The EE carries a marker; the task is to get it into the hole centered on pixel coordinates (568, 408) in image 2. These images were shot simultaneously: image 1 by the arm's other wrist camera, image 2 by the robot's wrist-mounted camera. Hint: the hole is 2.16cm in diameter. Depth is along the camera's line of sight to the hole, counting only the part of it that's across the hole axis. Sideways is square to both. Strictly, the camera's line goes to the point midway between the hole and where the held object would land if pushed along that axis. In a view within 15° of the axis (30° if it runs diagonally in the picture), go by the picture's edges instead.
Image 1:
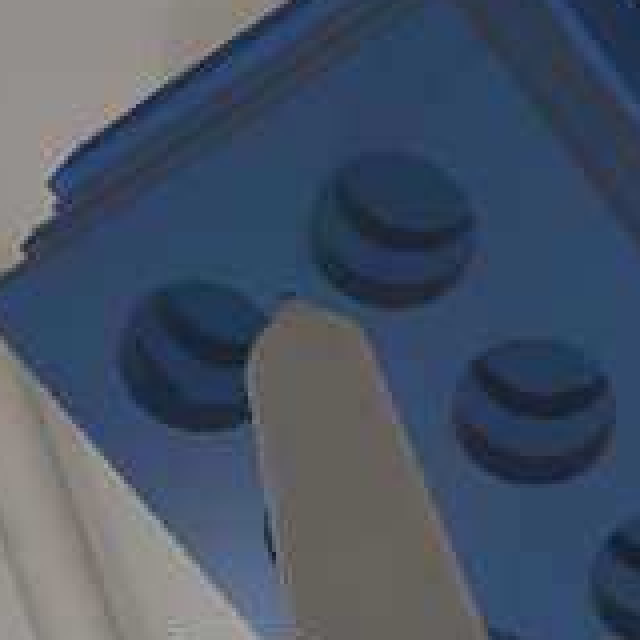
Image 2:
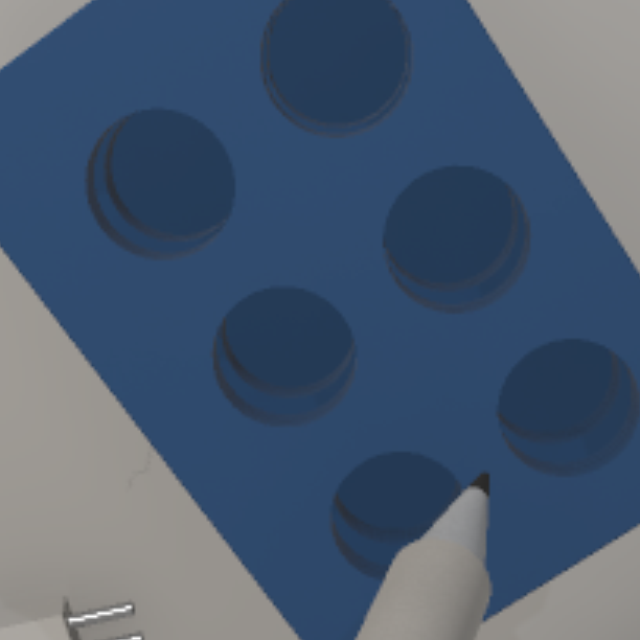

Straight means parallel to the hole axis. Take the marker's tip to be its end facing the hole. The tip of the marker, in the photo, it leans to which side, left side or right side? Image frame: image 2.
right
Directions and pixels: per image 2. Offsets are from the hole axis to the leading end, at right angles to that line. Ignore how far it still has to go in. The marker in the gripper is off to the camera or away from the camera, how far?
Away from the camera, 3.9 mm.
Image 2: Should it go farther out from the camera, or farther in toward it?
Farther in toward the camera, 3.9 mm.
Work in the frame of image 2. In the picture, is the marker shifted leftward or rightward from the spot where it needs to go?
It's shifted leftward.
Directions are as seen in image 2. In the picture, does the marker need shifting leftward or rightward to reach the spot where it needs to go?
It needs shifting rightward.
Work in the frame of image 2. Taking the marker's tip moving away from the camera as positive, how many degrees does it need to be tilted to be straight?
3°
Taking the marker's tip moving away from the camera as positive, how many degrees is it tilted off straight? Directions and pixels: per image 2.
-3°
